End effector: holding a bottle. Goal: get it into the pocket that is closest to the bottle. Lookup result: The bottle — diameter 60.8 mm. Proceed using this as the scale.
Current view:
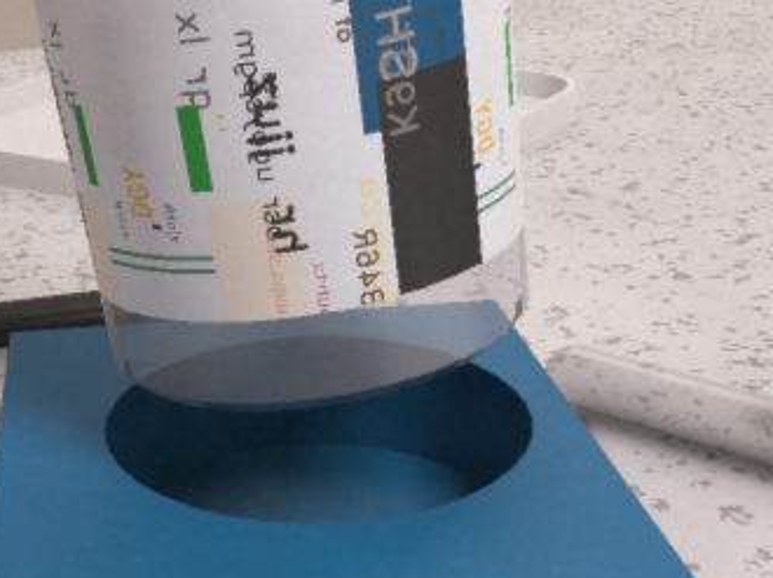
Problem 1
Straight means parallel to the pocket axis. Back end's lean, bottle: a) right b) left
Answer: b
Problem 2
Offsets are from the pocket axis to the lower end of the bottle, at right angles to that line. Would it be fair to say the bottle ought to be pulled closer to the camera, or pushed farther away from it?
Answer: pulled
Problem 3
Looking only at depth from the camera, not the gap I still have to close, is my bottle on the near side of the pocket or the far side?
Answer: It's on the far side.
